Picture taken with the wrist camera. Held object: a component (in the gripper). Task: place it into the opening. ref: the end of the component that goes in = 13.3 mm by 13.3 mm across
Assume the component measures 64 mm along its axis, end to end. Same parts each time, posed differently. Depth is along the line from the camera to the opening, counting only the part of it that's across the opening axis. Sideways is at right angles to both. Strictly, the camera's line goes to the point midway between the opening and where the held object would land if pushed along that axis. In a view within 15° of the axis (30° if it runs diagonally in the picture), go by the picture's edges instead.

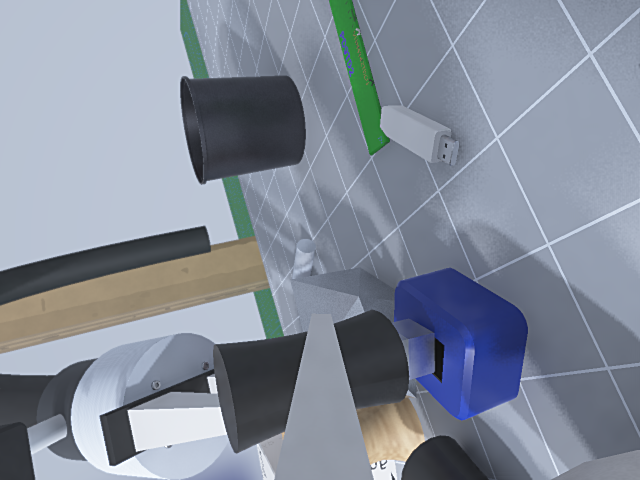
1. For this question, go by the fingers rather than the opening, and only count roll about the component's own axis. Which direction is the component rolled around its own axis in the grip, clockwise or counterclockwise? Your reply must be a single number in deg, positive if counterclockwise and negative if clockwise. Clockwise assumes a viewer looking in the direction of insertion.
12

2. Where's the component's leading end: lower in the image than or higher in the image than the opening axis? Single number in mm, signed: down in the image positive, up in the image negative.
-3

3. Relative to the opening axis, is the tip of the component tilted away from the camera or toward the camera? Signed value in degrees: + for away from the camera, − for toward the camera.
2

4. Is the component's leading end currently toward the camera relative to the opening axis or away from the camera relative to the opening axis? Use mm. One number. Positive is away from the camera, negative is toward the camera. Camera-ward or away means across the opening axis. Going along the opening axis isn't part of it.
0

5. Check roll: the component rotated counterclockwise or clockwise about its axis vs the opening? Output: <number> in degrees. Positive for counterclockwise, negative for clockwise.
10
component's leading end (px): (422, 344)
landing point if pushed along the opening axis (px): (425, 343)

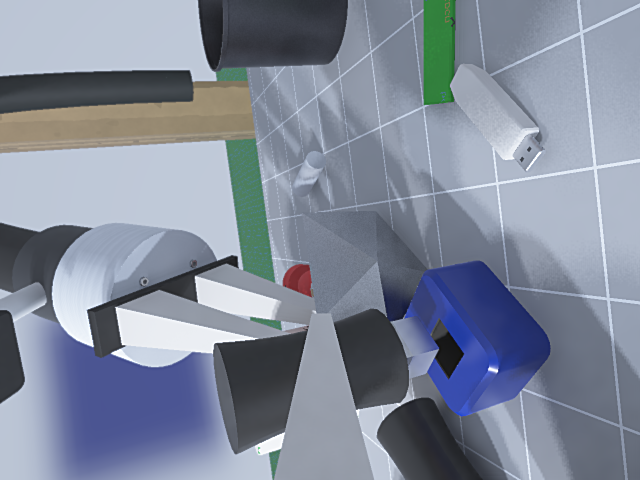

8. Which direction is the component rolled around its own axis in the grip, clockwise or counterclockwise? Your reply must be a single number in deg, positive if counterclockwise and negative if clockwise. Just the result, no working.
-19

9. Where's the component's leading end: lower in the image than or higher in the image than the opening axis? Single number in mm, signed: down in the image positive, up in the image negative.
-3

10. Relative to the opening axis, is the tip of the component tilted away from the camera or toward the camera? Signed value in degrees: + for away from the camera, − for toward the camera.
0

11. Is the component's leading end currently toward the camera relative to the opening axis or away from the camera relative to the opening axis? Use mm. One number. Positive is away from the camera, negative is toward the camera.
2

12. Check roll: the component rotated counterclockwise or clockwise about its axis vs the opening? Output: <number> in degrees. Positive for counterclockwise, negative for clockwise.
1
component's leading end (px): (422, 344)
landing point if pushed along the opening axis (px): (438, 340)

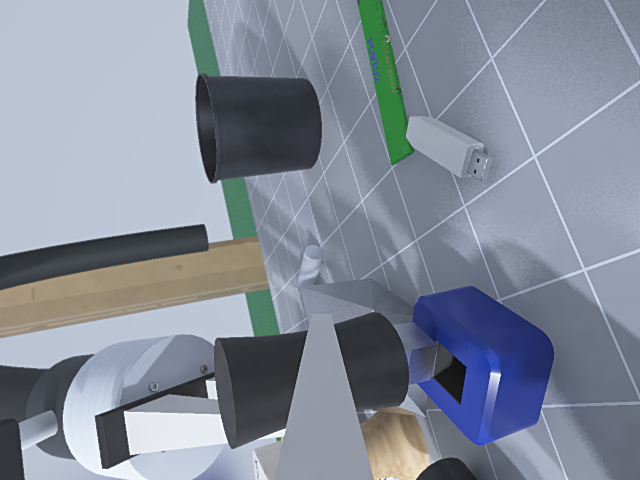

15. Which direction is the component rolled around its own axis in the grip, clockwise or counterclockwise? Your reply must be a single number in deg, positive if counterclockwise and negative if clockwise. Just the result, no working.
0

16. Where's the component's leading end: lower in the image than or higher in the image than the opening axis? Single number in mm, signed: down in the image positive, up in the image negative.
-9

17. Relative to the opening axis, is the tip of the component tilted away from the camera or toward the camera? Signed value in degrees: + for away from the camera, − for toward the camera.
1

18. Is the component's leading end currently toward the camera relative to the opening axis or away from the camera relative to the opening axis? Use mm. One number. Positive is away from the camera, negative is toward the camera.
5

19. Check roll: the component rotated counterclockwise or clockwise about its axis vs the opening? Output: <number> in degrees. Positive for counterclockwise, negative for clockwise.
-1
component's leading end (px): (422, 349)
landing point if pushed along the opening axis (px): (431, 347)

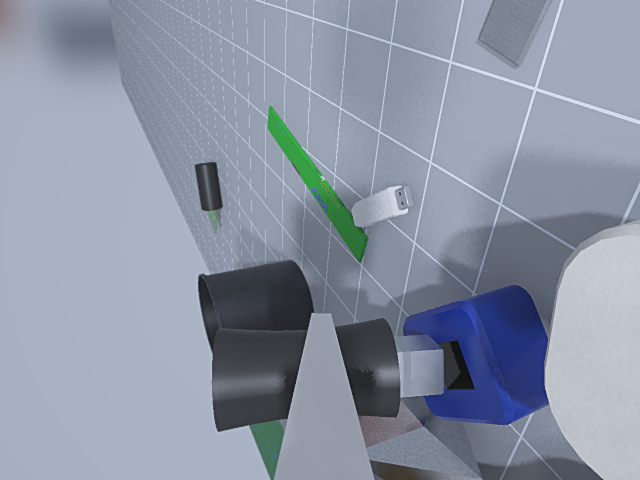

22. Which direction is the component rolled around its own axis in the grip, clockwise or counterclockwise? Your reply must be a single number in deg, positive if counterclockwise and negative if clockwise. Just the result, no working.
17

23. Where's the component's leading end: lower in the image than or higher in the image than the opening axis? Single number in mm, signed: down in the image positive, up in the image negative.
-2

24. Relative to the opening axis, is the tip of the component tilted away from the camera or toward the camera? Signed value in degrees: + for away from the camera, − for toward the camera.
-14

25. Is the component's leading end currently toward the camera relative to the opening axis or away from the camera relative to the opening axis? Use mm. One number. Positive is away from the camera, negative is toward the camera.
2

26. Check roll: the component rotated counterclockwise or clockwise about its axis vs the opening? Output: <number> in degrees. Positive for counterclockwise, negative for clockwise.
-22
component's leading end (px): (436, 362)
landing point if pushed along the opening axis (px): (444, 359)

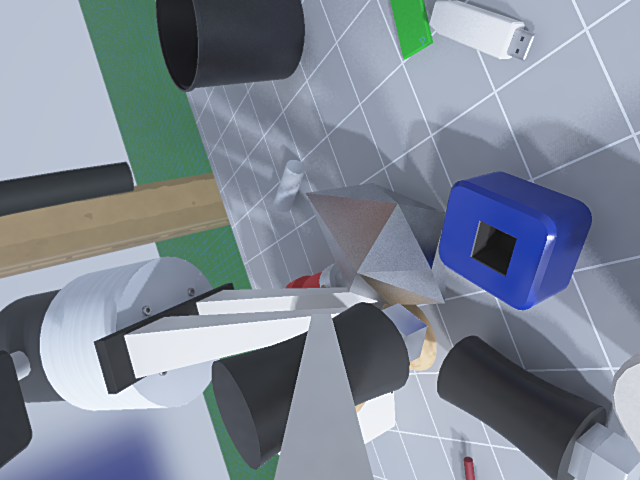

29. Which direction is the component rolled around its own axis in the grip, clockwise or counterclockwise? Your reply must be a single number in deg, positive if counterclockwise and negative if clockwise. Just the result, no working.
-7

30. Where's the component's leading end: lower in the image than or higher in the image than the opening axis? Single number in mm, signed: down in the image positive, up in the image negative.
13

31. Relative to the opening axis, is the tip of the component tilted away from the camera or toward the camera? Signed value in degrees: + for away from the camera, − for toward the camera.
0

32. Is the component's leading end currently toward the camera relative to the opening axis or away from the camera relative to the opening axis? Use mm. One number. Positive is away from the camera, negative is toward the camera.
23

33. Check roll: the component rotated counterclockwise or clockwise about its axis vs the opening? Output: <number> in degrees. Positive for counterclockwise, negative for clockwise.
-1
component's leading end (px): (410, 329)
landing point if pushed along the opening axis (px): (463, 304)

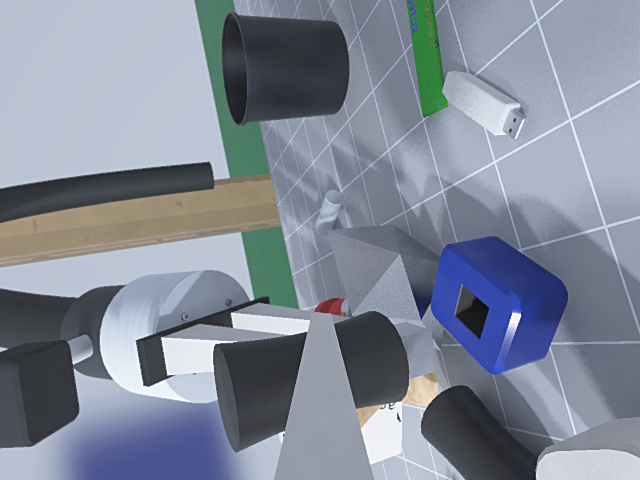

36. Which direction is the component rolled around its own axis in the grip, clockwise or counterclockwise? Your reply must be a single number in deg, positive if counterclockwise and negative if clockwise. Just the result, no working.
20

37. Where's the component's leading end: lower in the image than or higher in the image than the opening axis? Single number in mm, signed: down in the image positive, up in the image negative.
6

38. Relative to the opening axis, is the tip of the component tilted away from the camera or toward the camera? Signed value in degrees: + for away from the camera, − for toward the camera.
2

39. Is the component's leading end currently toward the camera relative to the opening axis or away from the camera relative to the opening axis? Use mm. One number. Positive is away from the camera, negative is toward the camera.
-1

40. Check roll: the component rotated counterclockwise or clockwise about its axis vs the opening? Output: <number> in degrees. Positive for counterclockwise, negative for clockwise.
27
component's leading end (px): (421, 345)
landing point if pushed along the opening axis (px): (479, 329)

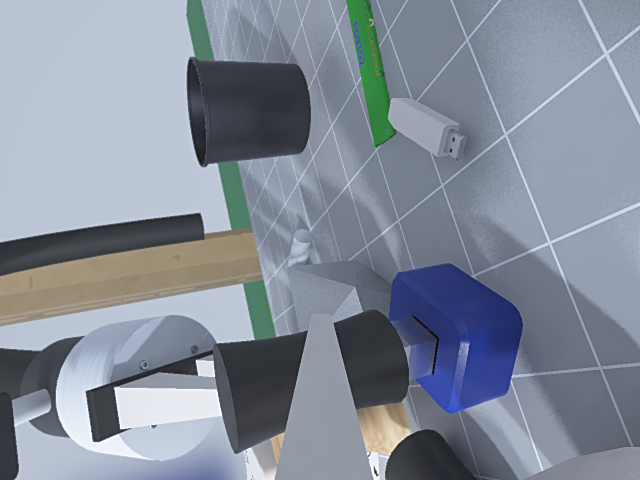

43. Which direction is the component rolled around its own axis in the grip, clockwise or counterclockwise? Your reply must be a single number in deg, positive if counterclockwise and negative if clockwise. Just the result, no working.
0

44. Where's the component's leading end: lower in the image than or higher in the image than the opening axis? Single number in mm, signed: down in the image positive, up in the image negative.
0

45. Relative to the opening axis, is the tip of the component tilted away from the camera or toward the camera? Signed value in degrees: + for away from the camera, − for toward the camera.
0

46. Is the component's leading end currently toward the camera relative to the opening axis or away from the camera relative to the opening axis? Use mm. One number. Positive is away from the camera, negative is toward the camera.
0

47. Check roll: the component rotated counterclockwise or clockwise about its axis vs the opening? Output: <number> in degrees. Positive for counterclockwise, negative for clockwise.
0
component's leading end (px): (422, 344)
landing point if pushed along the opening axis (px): (422, 344)

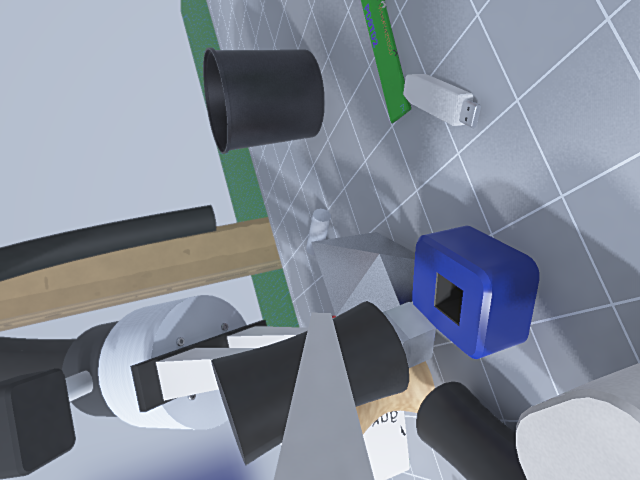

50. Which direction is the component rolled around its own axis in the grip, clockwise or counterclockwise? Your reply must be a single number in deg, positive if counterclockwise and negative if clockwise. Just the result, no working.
-9

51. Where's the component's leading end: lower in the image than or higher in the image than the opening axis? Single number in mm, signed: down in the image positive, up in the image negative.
7

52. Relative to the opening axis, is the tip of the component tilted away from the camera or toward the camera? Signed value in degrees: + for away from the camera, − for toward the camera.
-3

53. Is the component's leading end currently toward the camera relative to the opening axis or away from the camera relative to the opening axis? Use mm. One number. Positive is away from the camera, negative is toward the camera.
-8

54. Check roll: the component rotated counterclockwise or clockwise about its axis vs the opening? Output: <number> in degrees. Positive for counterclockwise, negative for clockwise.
-9
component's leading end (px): (421, 329)
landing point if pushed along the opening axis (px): (467, 314)
